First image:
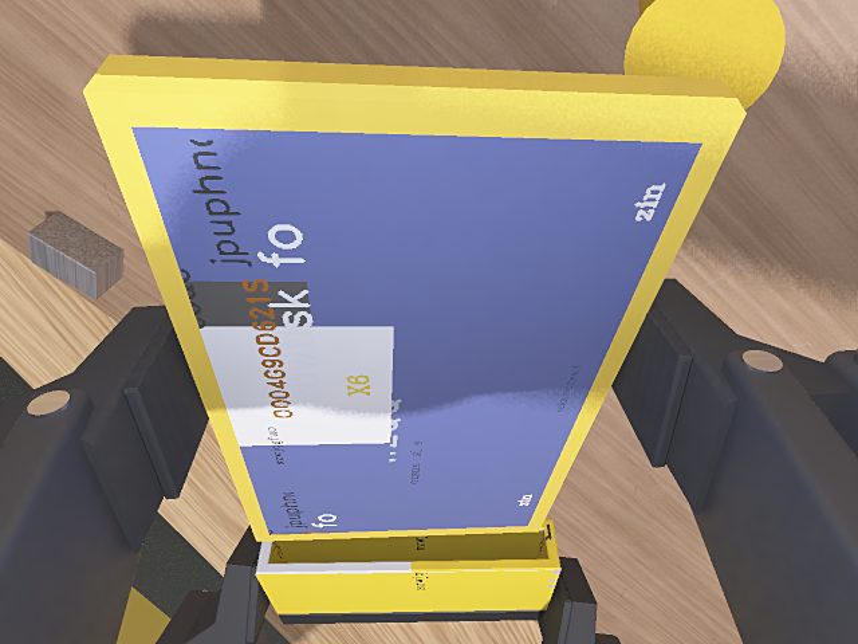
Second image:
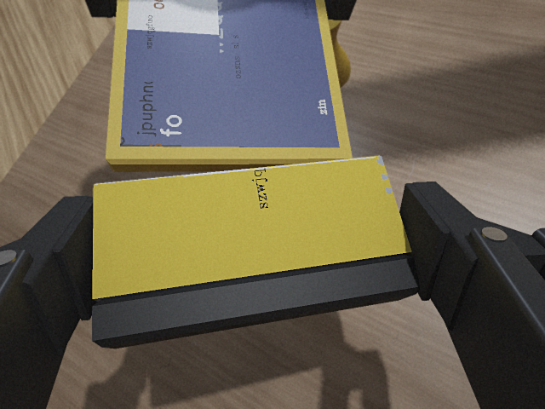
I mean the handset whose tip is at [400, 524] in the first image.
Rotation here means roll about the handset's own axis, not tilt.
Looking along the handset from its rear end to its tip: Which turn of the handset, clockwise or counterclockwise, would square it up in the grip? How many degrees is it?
0°
